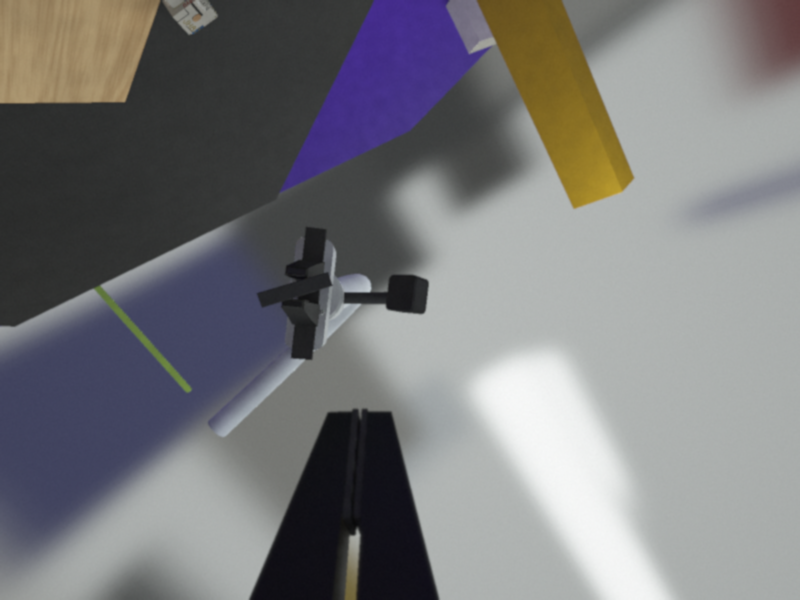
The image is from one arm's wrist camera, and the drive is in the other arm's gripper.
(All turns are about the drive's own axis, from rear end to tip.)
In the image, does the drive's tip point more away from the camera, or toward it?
Toward
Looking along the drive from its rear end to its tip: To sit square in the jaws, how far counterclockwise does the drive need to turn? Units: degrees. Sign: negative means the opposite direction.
24.7
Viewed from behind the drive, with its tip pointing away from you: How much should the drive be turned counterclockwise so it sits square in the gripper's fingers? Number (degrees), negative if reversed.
24.7
